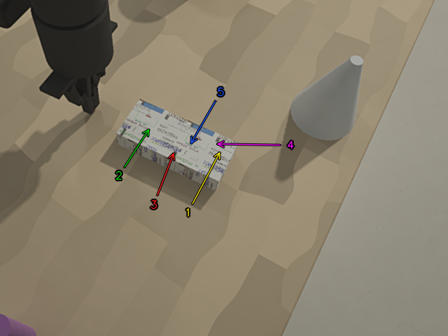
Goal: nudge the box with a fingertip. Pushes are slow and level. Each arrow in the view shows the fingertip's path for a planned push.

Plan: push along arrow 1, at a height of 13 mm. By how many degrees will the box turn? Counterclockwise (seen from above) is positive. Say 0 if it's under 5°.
33
